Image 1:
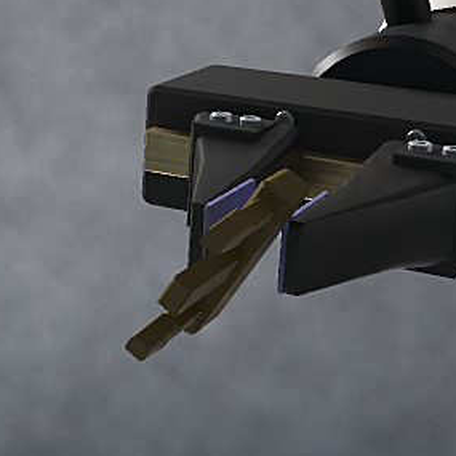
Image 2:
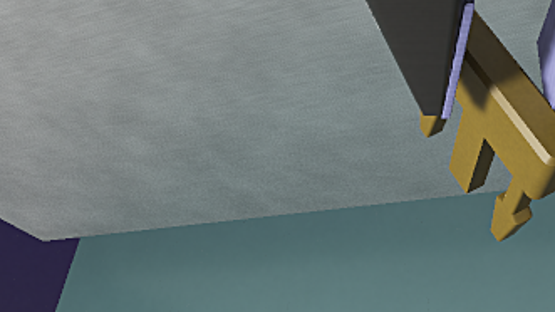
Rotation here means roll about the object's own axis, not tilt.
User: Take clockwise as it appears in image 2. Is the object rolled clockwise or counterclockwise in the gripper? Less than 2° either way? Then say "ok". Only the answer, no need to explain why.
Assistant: counterclockwise
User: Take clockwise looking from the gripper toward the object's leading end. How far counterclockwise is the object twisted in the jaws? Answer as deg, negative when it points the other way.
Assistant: 30
